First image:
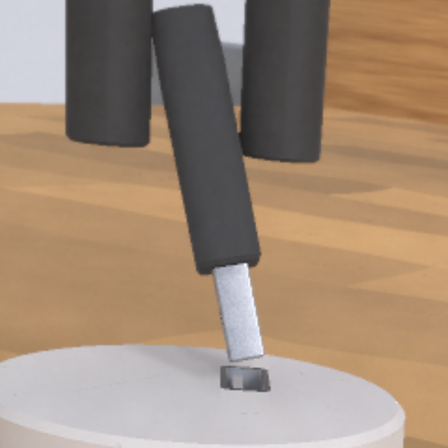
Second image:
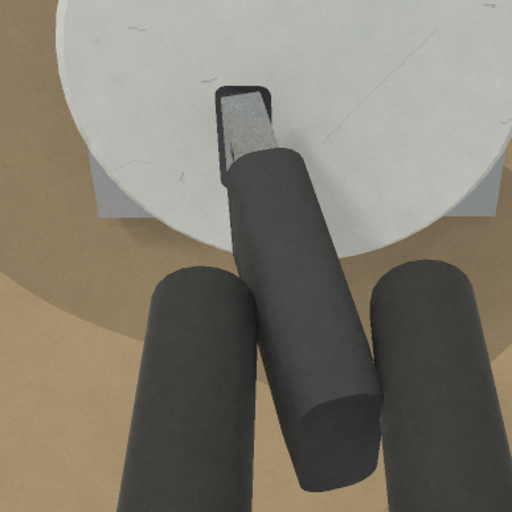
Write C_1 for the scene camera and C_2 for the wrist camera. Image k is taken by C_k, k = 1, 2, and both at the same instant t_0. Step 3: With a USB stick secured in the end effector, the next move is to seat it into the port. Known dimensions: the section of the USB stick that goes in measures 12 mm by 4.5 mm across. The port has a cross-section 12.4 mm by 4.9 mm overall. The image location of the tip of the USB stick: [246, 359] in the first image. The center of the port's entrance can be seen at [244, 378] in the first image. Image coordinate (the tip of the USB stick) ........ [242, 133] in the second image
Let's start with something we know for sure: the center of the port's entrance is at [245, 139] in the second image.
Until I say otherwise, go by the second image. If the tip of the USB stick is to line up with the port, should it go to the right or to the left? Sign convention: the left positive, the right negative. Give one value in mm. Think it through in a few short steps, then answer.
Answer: Tip at [242, 133], port at [245, 139]
Gap along the axis ≈ 3.2 mm
Pushed straight in, it lands at [243, 119]
Its miss has a component of 2.6 px to the left
Scale that way ≈ 8.47 px/mm
Offset = 2.6 / 8.47 = 0.3 mm
So: -0.3

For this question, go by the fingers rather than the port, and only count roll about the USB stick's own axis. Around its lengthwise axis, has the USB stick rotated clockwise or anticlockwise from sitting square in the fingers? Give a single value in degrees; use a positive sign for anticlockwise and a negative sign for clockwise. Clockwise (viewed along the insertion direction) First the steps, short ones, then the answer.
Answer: Across its tip, its midline runs from [223, 136] to [261, 130]
Square in the fingers, that would run from [223, 136] to [261, 129]
So it's rolled about 2° clockwise
So: -2

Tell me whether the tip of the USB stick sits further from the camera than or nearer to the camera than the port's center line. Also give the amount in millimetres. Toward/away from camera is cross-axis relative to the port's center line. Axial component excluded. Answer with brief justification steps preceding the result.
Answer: The second image: tip at [242, 133], port at [245, 139]
The first image: tip at [246, 359], port at [244, 378]
Let g be the gap along the axis, d the offset away from the second image's camera, and s the offset to the right in the second image
s ≈ -0.3 mm
In the second image it looks -0.7 mm out along the axis: 0.51 g + 0.86 d = -0.7
In the first image it looks 2.5 mm out along the axis: 0.98 g + 0.22 d + 0.02 s = 2.5
Solving: g = 3.2 mm, d = -2.7 mm
So: 2.7 mm nearer

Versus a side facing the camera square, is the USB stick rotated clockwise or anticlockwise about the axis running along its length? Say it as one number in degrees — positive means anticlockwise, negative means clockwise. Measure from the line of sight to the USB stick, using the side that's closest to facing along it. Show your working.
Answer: Across its tip, its midline runs from [223, 136] to [261, 130]
Square to the camera, that would run from [224, 138] to [261, 127]
So it's rolled about 10° clockwise
So: -10

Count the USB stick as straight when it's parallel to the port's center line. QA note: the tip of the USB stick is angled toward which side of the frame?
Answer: Left

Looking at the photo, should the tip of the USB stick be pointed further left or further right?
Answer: It should be pointed further right.

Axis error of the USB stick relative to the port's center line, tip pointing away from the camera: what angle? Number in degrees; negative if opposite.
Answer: -12

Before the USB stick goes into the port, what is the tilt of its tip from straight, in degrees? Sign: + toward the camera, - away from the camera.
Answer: +12°

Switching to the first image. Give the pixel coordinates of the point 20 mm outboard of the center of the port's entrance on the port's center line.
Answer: [252, 226]

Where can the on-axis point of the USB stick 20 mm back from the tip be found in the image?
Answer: [216, 204]

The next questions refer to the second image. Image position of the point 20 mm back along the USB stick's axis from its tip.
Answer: [283, 263]

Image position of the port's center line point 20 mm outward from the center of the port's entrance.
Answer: [239, 237]

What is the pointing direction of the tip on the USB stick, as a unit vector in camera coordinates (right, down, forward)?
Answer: [-0.27, -0.79, 0.54]

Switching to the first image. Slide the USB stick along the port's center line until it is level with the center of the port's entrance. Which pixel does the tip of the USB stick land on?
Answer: [245, 383]

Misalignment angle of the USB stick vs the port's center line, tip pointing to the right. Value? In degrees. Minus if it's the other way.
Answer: +14
